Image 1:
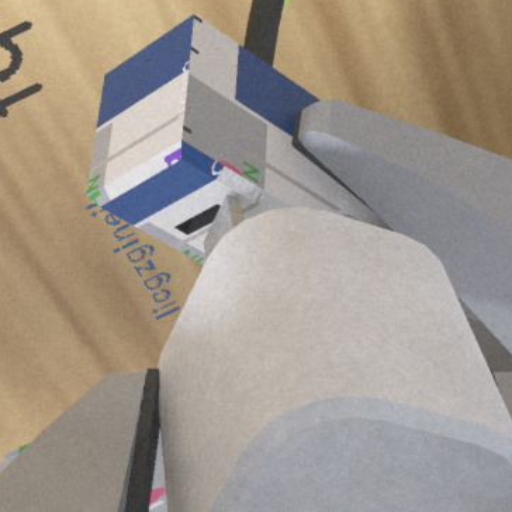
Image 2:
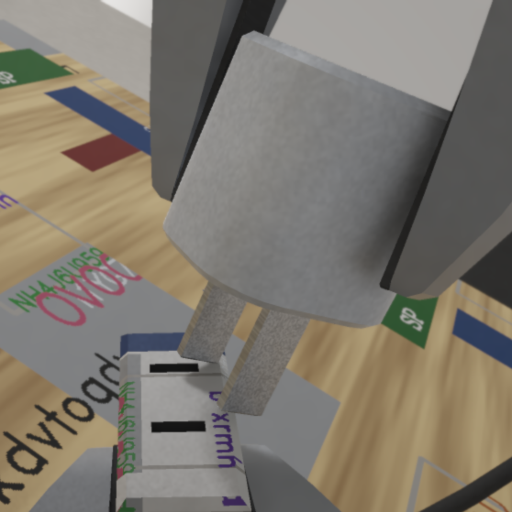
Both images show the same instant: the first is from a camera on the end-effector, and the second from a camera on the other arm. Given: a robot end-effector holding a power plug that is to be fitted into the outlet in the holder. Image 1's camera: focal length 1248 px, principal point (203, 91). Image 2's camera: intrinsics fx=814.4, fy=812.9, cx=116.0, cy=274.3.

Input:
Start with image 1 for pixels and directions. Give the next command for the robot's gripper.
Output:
Tilt the power plug's back end 9° to the left and 23° away from the viewer, pivoting on its tip. Turn it 20° clockwise, as seen from its back end. Shift the power plug 3 mm to the left and 4 mm away from the viewer. Then guide it straight in.
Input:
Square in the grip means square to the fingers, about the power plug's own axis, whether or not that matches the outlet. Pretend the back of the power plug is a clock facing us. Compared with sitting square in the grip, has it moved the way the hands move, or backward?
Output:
It has moved the way the hands move, 25°.
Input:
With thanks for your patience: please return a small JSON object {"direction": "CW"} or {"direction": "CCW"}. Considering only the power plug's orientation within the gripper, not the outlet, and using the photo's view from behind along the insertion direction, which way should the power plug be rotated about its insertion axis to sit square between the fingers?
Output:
{"direction": "CCW"}
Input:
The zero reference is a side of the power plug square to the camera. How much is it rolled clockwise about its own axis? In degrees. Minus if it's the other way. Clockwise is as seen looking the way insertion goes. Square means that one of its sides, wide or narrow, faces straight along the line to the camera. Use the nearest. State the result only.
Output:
36
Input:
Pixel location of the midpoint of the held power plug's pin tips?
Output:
(275, 234)
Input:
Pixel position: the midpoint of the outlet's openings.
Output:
(244, 244)
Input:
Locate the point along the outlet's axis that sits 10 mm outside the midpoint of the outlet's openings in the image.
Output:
(239, 324)
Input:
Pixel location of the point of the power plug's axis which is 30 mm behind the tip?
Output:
(325, 431)
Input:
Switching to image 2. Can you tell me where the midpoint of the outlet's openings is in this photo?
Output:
(176, 395)
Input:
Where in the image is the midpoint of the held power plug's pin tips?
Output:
(216, 384)
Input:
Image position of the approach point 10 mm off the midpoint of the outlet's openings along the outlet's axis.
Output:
(175, 333)
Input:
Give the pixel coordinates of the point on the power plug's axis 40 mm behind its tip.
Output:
(351, 103)
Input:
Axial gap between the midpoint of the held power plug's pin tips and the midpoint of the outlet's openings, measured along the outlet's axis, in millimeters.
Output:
1 mm
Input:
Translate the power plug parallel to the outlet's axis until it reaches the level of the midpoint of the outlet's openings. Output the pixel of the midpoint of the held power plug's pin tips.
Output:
(216, 392)
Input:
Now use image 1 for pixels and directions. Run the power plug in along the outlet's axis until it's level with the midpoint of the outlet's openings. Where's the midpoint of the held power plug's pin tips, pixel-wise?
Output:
(275, 224)
